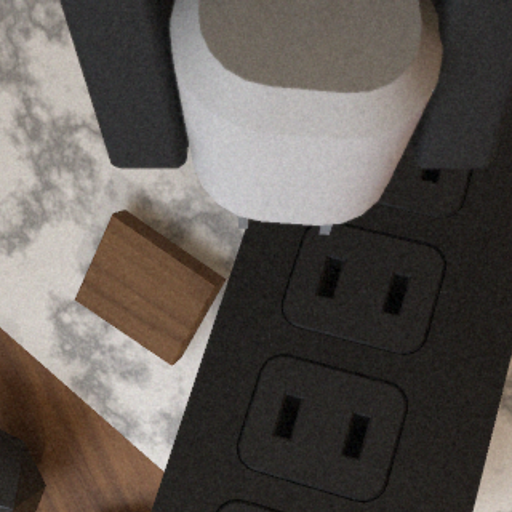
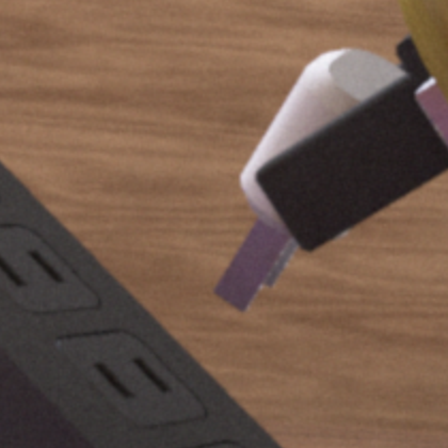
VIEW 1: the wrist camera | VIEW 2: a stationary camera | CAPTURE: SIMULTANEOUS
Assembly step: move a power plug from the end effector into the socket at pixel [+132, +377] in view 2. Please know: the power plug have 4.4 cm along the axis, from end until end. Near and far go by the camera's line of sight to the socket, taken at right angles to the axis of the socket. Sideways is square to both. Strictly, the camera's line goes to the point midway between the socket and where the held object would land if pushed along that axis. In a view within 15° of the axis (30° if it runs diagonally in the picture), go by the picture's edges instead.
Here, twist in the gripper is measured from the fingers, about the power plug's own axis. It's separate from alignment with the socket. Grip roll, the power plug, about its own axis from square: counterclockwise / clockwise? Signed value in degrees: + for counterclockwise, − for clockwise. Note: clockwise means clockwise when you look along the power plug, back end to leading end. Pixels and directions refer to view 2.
-3

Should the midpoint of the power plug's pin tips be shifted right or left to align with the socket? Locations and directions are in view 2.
Left

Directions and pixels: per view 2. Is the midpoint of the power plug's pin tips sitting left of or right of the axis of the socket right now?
Right

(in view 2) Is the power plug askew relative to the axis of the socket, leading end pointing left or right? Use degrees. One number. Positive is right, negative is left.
6

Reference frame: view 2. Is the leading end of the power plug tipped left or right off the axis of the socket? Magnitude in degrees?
Right, 6 degrees

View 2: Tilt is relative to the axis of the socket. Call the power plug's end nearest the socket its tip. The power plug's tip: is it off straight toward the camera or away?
Away, by 8°.

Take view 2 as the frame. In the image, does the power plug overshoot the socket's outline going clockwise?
No.

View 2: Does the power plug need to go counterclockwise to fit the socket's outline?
No

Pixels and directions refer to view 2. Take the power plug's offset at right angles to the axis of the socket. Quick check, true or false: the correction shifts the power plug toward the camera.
True

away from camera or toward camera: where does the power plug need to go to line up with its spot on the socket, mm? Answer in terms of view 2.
toward camera, 13 mm
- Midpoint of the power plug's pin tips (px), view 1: [284, 213]
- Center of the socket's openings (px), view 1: [363, 285]
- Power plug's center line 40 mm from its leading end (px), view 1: [307, 46]
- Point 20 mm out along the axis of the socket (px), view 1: [366, 236]
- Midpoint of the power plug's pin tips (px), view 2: [242, 289]
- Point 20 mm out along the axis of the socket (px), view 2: [202, 289]
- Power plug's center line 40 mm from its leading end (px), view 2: [361, 100]
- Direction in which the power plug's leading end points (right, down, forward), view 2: [-0.38, 0.74, 0.56]
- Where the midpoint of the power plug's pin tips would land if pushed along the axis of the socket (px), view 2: [174, 374]
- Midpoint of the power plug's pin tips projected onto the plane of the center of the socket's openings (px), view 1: [294, 264]

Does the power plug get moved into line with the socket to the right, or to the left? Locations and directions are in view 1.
right

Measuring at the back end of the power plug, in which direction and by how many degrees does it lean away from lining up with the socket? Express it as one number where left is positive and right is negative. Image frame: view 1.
-8°
